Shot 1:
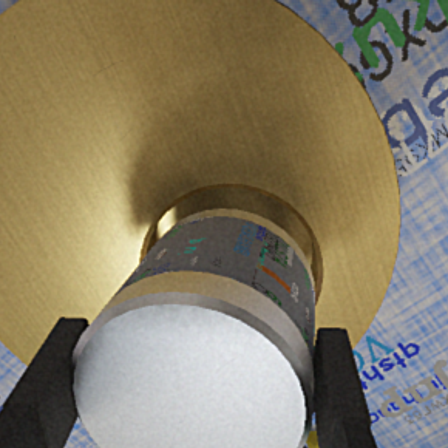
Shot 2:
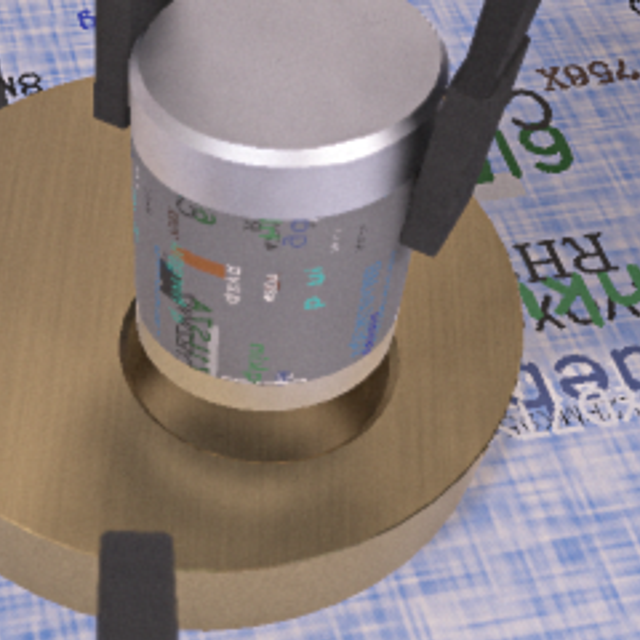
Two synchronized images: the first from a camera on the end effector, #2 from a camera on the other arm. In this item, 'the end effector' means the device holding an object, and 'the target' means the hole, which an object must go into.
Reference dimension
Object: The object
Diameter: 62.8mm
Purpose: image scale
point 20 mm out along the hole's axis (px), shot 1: (227, 301)
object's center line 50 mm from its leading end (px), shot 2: (279, 145)
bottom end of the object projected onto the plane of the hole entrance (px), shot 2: (257, 350)
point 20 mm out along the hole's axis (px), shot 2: (270, 293)

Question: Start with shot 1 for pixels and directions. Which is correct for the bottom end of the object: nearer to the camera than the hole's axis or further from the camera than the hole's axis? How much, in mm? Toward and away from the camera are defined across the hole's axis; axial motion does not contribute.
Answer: further, 0.7 mm

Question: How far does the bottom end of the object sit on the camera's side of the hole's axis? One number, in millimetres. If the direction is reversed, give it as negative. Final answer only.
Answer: -0.7
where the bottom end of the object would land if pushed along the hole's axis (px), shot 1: (230, 279)
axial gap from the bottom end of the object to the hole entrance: 11.6 mm

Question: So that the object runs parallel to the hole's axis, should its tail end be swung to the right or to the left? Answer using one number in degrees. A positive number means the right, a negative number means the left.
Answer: 6
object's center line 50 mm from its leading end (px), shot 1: (203, 365)
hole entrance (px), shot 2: (258, 348)
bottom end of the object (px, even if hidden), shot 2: (263, 319)
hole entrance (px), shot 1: (230, 278)
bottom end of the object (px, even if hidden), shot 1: (228, 293)

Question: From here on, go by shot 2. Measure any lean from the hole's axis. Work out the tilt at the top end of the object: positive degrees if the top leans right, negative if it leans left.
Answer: -5°

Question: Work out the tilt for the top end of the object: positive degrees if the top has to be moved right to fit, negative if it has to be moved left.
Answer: +5°

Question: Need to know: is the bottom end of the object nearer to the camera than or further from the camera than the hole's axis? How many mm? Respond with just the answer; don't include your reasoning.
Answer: nearer, 0.6 mm
